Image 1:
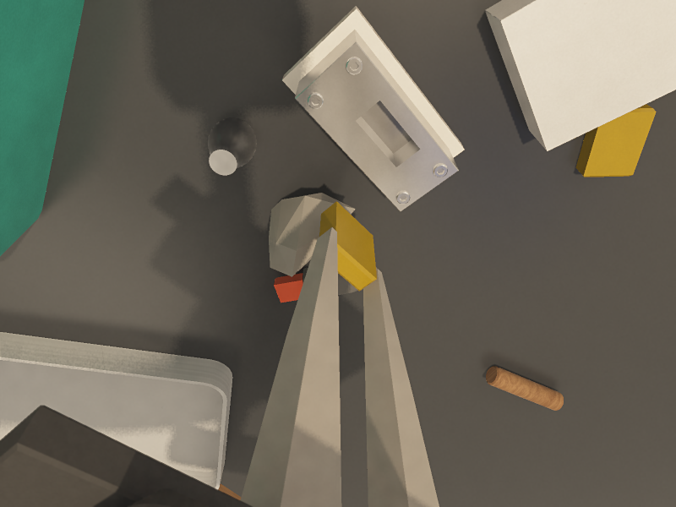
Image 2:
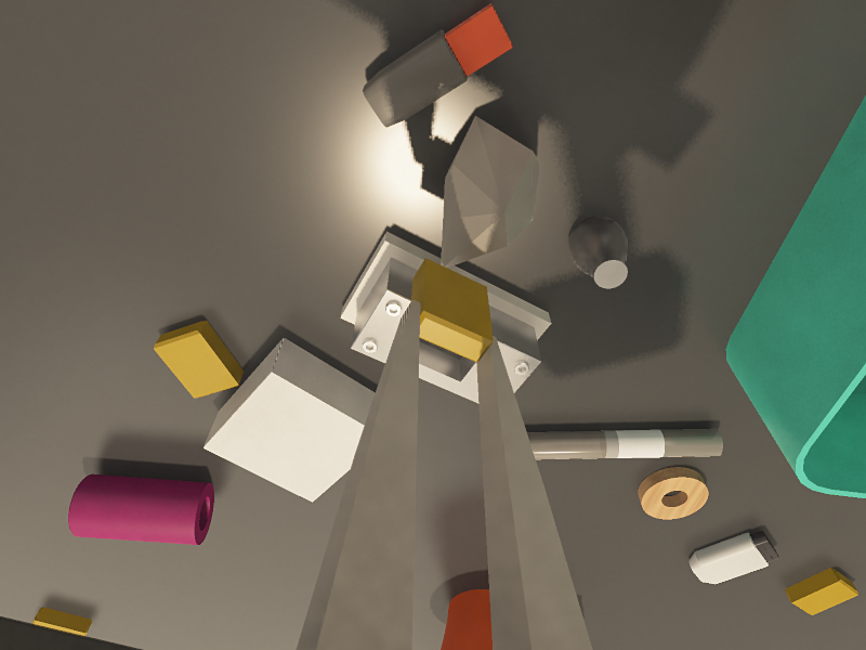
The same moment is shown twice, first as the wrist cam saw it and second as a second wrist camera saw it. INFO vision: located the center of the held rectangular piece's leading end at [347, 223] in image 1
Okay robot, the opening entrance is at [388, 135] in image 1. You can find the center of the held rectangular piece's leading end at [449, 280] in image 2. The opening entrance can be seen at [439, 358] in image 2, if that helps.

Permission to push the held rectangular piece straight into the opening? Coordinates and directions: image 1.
No. Move the held rectangular piece 20 mm to the right and 33 mm nearer to the camera. Then guide it straight in.
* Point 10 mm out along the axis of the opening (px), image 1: [390, 145]
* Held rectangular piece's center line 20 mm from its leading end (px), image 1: [347, 251]
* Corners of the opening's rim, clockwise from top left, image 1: [355, 120], [379, 100], [420, 149], [396, 167]
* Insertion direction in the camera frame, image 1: [0.00, -0.58, 0.81]
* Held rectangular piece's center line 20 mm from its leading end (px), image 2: [450, 316]
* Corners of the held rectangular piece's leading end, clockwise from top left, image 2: [427, 260], [481, 286], [471, 300], [417, 275]
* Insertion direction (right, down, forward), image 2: [0.00, -0.58, 0.81]
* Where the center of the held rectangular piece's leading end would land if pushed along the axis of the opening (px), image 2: [449, 268]
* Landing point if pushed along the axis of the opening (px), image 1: [347, 213]
